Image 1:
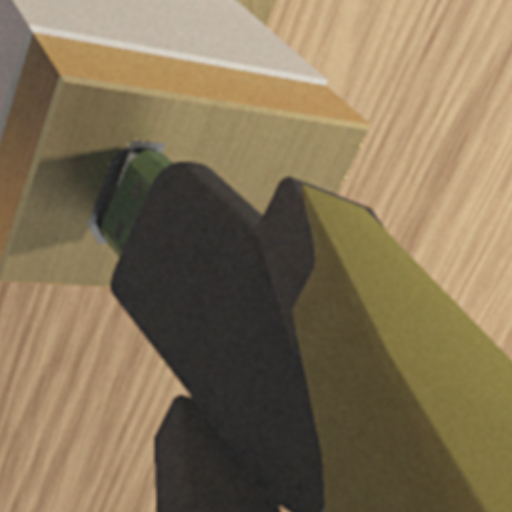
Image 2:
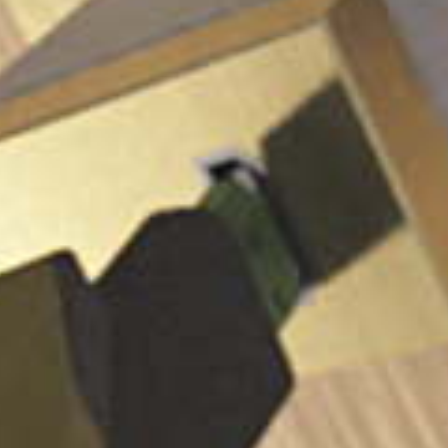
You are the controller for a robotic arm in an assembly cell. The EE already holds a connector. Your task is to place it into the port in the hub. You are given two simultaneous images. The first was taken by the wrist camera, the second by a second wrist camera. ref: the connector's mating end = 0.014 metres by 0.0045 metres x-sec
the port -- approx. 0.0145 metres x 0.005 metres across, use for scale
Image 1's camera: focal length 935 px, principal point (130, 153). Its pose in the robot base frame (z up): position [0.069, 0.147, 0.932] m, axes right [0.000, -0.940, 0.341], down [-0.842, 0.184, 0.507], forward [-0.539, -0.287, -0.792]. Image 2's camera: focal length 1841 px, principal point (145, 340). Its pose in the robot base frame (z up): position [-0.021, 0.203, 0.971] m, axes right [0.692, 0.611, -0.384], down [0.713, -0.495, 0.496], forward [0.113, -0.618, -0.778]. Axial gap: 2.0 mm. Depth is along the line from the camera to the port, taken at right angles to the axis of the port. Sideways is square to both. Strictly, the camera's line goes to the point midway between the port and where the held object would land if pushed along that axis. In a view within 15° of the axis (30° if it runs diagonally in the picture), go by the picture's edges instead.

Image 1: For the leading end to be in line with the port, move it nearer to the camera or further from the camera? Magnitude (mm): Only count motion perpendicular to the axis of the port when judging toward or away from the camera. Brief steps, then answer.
Image 1: leading end at (127, 195), port at (122, 193)
Image 2: leading end at (263, 246), port at (263, 228)
Let g be the gap along the axis, d the offset away from image 1's camera, and s the offset to the right in image 1
s ≈ 0.4 mm
In image 1 it looks 0.6 mm out along the axis: 0.64 g + 0.77 d = 0.6
In image 2 it looks 0.9 mm across the axis (right is positive): -0.97 d + 0.24 s = 0.9
Solving: g = 1.9 mm, d = -0.8 mm
Final answer: Further, 0.8 mm

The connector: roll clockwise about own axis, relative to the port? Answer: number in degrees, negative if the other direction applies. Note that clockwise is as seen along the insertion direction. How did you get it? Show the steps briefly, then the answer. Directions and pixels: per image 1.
Across its leading end, its midline runs from (107, 240) to (147, 148)
Matched to the port, that would run from (112, 241) to (143, 148)
So it's rolled about 6° clockwise
Final answer: 6
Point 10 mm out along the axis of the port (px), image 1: (149, 236)
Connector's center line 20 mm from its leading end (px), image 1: (206, 280)
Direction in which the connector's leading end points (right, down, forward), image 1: [-0.45, -0.46, 0.77]
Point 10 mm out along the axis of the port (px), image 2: (223, 282)
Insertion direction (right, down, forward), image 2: [0.38, -0.50, 0.78]
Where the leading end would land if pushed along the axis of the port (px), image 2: (270, 236)
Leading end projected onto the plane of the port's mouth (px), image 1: (122, 187)

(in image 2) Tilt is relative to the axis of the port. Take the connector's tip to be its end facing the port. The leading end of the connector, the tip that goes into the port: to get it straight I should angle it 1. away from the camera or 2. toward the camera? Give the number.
1
